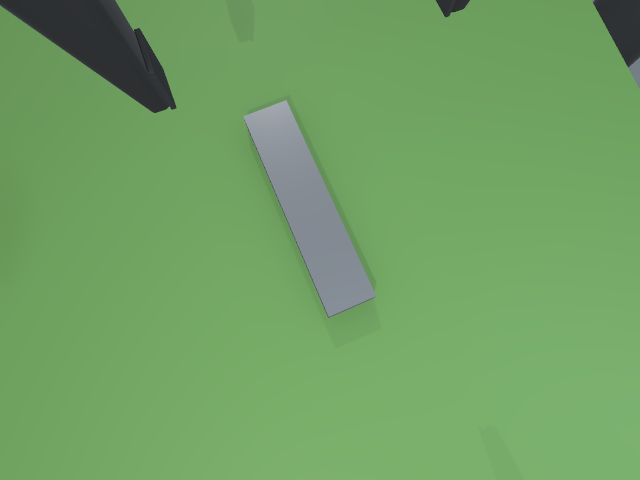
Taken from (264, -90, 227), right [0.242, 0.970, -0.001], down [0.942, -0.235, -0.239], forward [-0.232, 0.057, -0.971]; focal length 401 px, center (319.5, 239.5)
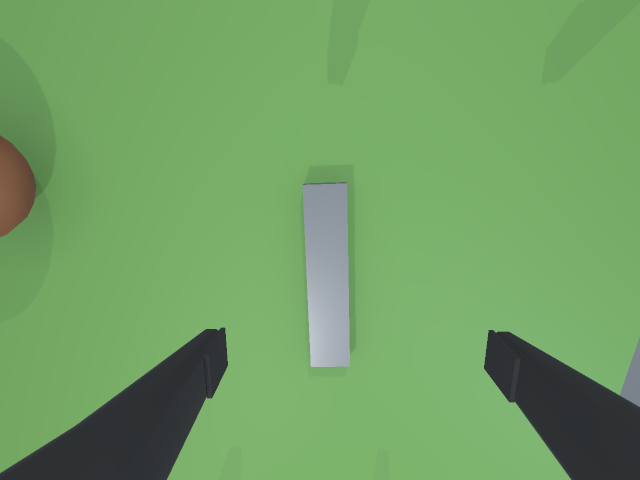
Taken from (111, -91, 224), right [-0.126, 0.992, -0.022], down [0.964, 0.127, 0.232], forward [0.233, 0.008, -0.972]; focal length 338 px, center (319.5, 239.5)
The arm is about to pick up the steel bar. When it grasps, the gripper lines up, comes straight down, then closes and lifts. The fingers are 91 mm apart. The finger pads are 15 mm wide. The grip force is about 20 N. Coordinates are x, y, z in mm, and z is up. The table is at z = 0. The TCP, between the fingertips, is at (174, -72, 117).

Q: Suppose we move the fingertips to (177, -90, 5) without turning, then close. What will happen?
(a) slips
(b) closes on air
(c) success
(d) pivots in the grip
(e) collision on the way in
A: c

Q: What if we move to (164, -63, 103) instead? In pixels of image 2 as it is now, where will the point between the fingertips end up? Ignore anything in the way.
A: (379, 308)

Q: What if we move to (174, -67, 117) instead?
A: (371, 349)
